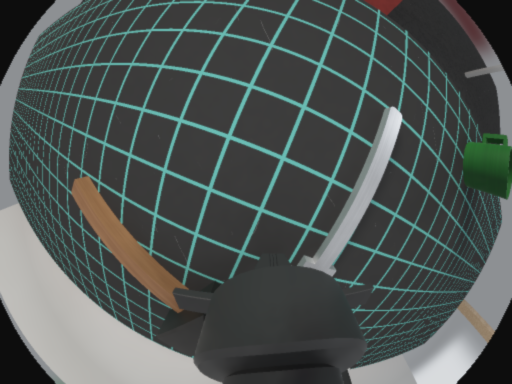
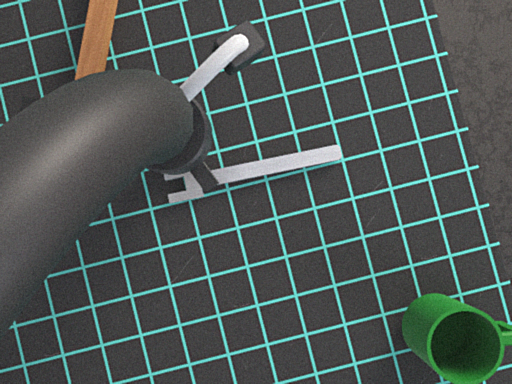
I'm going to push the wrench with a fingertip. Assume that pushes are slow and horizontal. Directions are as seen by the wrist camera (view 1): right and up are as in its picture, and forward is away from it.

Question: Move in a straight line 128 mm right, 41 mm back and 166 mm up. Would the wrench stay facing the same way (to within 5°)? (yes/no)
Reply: yes
